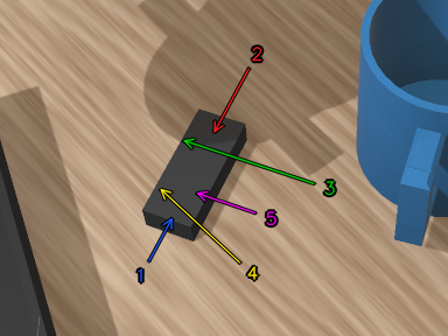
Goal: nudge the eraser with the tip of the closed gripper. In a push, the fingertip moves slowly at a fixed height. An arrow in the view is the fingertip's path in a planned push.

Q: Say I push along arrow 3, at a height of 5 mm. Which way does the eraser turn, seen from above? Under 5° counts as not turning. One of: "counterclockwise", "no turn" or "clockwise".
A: counterclockwise
